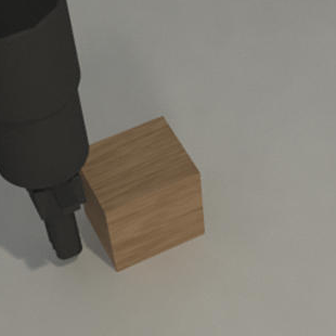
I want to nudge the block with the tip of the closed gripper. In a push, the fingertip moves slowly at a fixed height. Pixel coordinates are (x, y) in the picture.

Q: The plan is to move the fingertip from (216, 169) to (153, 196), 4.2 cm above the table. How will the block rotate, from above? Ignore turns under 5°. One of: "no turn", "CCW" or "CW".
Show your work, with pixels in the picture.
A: In the picture, it goes mostly left.
The center of mass is at (140, 193). Projected to the push's height, it's at (139, 187).
The push's line passes below the center of mass.
Pushing left, below the center of mass, turns it clockwise.
Answer: CW
